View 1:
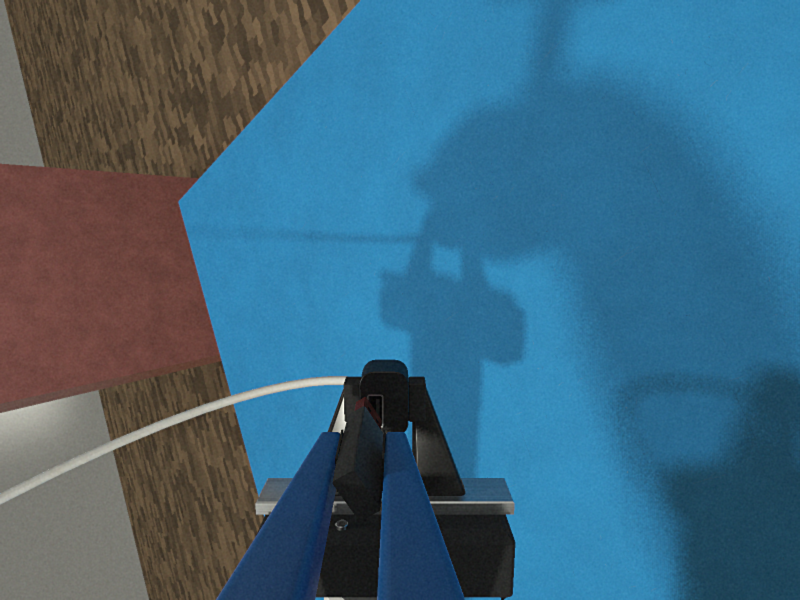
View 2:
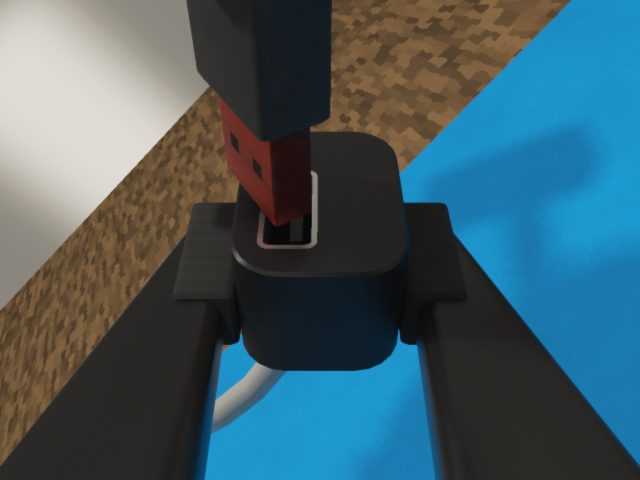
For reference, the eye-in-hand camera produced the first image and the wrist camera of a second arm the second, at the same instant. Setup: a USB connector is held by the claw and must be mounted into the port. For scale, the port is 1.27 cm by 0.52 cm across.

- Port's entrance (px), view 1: x=375, y=411
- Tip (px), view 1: x=369, y=411
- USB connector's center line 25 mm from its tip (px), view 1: x=364, y=444
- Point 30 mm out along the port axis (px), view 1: x=370, y=448
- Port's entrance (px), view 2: x=288, y=207
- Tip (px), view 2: x=268, y=189
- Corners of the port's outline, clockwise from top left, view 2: x=269, y=173, x=312, y=173, x=311, y=245, x=262, y=245
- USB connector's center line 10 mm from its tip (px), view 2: x=262, y=113
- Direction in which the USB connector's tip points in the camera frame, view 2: [0.00, 0.71, 0.70]
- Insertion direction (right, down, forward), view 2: [0.00, 0.74, 0.67]
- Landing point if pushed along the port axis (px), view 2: x=269, y=202
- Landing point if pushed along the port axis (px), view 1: x=369, y=409

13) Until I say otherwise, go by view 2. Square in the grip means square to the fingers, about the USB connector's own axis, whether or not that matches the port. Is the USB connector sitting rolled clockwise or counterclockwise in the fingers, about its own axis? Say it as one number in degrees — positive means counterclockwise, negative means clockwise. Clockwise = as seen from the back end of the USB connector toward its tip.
31

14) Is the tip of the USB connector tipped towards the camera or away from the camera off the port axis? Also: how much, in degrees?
3° away

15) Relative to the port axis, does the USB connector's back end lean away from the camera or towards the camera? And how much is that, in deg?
3° towards

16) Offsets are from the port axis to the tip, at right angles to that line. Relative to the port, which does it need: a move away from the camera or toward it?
toward

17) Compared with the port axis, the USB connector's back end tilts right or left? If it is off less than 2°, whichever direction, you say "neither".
neither

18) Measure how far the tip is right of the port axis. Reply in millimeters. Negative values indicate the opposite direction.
-2.2

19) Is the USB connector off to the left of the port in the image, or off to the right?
It's off to the left.

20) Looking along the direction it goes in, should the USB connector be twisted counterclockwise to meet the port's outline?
No.

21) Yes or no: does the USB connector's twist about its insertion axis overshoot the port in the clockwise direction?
No

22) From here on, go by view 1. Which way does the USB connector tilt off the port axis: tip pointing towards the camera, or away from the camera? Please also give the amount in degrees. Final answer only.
3° towards
